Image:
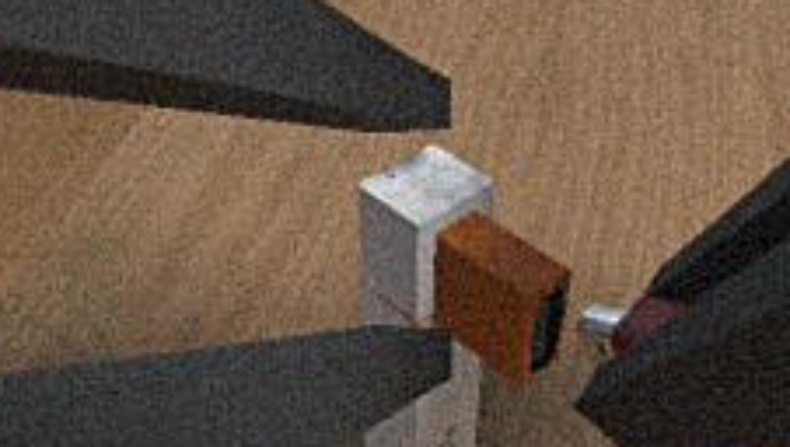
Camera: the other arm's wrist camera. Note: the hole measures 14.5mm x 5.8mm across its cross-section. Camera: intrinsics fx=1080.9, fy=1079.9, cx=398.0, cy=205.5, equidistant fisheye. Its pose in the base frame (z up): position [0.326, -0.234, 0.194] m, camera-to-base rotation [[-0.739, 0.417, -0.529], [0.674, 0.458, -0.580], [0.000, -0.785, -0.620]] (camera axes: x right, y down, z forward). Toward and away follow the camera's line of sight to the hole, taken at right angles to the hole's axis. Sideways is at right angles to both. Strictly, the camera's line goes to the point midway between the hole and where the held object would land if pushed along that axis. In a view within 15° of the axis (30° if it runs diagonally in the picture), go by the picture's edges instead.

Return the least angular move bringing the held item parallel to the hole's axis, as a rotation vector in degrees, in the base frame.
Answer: [-25, 0, 1]
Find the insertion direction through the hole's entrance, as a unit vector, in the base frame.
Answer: [0.00, -1.00, 0.00]
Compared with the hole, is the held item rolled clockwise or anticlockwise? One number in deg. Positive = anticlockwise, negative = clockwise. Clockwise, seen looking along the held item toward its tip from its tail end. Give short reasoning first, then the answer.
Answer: Across its tip, its midline runs from (589, 362) to (612, 337)
Matched to the hole, that would run from (588, 359) to (613, 340)
So it's rolled about 11° anticlockwise
Answer: 11
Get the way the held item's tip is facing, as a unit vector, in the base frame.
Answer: [-0.02, -0.90, -0.43]
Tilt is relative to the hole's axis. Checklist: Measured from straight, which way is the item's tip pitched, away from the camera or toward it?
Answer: The tip is pitched 21° away from the camera.
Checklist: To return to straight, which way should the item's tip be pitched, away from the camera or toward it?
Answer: The tip should be pitched 21° toward the camera.
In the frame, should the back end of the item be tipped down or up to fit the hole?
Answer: down
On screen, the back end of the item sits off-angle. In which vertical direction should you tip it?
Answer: Down
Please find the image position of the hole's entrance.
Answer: (546, 331)
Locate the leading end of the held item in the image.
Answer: (601, 350)
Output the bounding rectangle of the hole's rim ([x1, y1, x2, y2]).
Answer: [529, 287, 564, 373]
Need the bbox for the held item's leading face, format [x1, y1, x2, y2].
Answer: [571, 297, 628, 400]
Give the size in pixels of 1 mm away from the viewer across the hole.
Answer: 3.2
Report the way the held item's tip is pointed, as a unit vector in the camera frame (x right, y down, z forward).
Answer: [-0.60, -0.09, 0.80]
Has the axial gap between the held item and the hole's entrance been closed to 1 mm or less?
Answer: No
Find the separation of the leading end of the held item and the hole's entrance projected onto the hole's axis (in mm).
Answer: 6.8 mm
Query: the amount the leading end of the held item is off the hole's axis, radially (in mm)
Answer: 3.4 mm
